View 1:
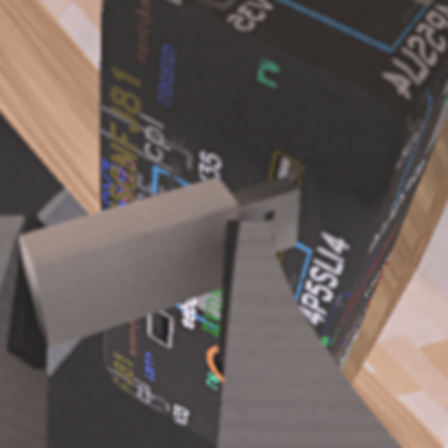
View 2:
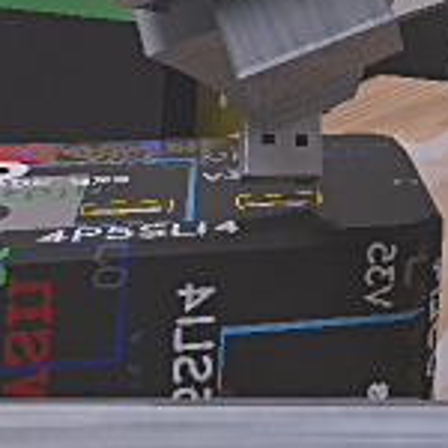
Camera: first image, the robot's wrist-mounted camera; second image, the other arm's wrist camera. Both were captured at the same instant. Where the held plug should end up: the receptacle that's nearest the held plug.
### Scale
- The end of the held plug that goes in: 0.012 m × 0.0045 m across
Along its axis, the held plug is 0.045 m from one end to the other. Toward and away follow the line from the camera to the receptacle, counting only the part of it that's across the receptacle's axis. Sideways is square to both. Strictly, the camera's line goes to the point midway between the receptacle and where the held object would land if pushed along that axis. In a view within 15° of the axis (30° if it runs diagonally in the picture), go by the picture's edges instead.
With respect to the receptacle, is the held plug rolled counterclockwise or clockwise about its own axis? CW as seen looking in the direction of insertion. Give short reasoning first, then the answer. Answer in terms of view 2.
Across its leading end, its midline runs from x=240, y=179 to x=317, y=181
Matched to the receptacle, that would run from x=239, y=182 to x=318, y=178
So it's rolled about 12° counterclockwise
Final answer: counterclockwise
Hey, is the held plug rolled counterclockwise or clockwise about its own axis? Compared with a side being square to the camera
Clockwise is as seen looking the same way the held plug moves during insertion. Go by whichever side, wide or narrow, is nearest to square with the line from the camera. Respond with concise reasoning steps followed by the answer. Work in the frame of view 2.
Across its leading end, its midline runs from x=240, y=179 to x=317, y=181
Square to the camera, that would run from x=239, y=182 to x=318, y=178
So it's rolled about 16° counterclockwise
Final answer: counterclockwise
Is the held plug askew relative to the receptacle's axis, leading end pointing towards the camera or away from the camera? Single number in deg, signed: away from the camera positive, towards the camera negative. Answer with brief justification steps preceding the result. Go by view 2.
If it were straight, the held plug would be seen about 74° from end-on
It's seen about 106° from end-on
Its rear end leans 106 - 74 = 32° away from the camera, so its leading end points towards the camera
Final answer: -32
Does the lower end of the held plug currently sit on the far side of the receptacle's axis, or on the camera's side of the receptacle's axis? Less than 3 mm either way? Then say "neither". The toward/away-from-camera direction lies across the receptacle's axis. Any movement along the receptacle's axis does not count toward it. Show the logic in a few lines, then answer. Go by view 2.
View 2: leading end at x=279, y=180, receptacle at x=278, y=199
View 1: leading end at x=292, y=210, receptacle at x=283, y=183
Let g be the gap along the axis, d the offset away from view 2's camera, and s the offset to the right in view 2
s ≈ -0.1 mm
In view 2 it looks 2.9 mm out along the axis: 0.96 g + 0.3 d = 2.9
In view 1 it looks 3.9 mm across the axis (right is positive): -0.97 d - 0.23 s = 3.9
Solving: g = 4.3 mm, d = -4.0 mm
Final answer: camera's side
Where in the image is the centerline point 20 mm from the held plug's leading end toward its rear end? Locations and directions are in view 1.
x=182, y=246
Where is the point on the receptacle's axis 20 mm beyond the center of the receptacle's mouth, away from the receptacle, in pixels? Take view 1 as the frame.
x=222, y=260
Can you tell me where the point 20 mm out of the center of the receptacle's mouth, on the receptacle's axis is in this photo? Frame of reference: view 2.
x=286, y=74
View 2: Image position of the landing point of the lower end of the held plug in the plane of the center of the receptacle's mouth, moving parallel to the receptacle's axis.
x=277, y=207
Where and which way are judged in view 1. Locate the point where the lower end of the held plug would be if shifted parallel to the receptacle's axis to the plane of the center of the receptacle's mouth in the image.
x=304, y=195
